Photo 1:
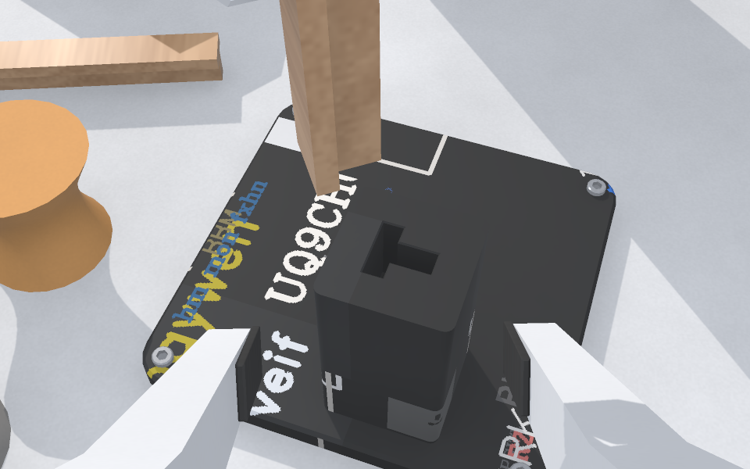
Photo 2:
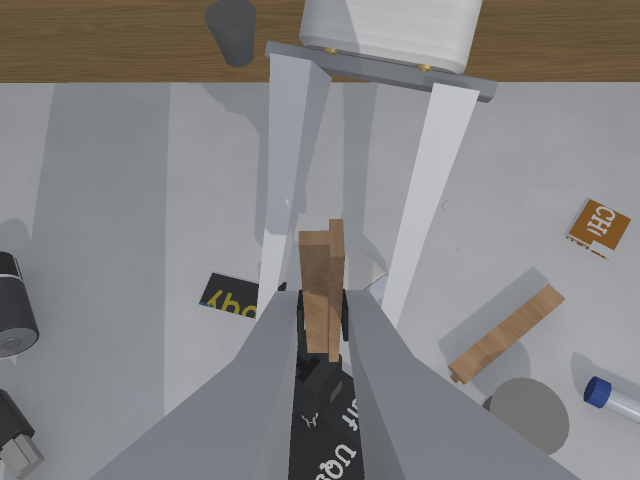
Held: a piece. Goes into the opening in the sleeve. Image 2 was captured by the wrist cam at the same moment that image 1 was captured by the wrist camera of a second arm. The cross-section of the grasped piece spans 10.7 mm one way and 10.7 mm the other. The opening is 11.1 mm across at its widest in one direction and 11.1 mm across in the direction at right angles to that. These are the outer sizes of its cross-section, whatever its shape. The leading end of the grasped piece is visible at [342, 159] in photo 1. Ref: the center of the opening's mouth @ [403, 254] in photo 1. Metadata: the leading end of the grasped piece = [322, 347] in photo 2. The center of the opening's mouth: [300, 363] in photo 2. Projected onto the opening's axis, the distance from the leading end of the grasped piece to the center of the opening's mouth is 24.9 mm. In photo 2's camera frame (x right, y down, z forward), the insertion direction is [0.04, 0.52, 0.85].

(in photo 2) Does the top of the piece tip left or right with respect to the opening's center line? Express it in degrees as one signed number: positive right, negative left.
2
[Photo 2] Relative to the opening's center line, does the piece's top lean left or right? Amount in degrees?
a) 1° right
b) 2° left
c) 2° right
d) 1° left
c
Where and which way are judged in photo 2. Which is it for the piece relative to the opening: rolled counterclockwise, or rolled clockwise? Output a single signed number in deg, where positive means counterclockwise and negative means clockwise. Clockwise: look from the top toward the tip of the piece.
38
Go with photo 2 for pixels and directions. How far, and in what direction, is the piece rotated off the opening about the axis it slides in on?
38 degrees counterclockwise
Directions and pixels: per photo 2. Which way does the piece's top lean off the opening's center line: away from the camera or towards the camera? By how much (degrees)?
away, 2°
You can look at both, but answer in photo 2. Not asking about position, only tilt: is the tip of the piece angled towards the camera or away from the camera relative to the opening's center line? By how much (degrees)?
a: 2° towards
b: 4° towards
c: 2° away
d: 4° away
a
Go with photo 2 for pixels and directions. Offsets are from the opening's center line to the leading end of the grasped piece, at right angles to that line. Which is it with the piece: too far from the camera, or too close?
Too close to the camera, 3.9 mm.
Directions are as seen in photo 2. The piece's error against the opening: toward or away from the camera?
Toward
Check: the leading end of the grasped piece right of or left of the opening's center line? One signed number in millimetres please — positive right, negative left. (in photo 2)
9.0
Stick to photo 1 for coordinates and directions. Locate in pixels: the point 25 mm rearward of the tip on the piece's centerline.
[333, 31]
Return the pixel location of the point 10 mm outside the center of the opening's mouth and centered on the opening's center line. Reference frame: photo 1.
[405, 218]
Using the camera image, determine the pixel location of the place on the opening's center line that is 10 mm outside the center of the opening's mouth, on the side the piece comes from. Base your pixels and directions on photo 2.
[299, 355]
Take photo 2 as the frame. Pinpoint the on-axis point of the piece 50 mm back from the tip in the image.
[321, 278]
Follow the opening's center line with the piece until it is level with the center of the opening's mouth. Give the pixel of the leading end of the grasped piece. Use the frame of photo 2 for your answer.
[324, 368]
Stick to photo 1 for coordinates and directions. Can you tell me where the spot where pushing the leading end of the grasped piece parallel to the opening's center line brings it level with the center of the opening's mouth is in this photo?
[345, 257]
